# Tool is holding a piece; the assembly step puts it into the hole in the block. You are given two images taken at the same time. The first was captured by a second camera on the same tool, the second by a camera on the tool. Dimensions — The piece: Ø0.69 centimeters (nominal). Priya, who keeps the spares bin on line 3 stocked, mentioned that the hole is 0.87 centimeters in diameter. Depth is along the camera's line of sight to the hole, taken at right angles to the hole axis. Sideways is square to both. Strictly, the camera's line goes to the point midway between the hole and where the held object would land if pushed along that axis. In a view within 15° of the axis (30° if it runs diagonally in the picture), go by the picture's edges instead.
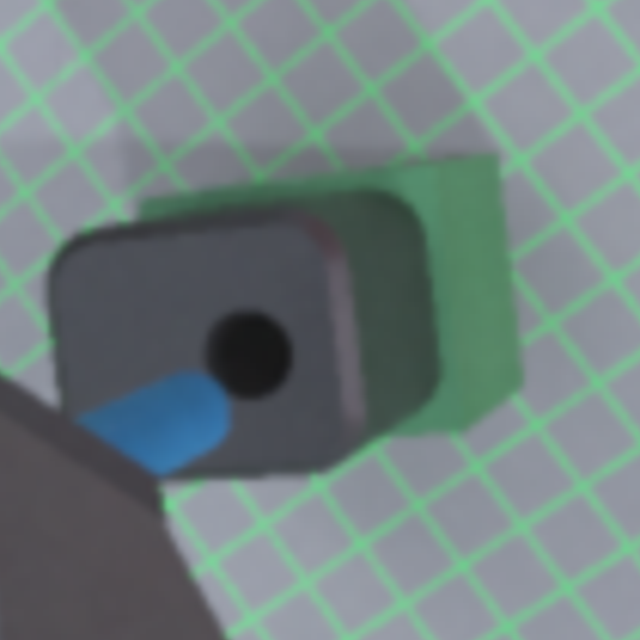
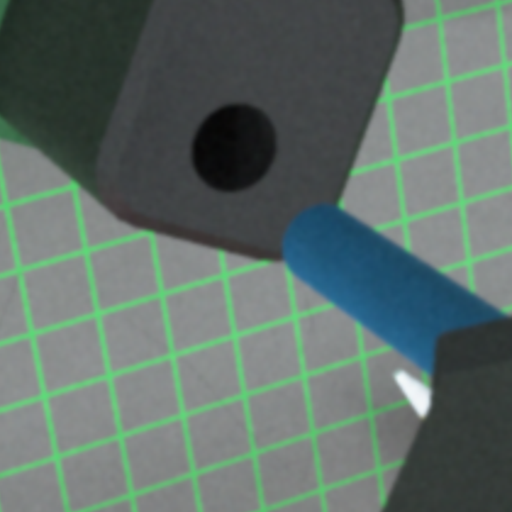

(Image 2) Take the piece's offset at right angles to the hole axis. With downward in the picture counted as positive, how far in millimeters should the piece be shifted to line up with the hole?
-1.0 mm

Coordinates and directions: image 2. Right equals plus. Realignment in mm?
2.7 mm

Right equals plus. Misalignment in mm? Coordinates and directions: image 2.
-2.7 mm

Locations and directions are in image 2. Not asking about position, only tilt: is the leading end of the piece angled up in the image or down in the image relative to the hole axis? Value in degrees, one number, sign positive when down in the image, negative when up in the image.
+2

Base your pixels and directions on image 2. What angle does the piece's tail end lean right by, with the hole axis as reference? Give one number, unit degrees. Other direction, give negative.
-1
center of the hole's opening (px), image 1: (248, 354)
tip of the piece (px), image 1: (190, 412)
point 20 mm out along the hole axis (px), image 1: (184, 381)
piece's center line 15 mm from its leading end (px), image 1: (129, 442)
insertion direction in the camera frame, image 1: [0.46, -0.08, 0.88]
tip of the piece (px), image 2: (320, 243)
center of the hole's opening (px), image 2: (234, 148)
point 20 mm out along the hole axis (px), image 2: (323, 209)
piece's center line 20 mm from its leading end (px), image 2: (427, 317)
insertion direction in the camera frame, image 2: [-0.45, -0.27, 0.85]
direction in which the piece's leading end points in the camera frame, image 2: [-0.44, -0.25, 0.86]
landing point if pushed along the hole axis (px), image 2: (208, 161)
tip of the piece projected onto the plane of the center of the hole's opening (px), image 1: (270, 375)
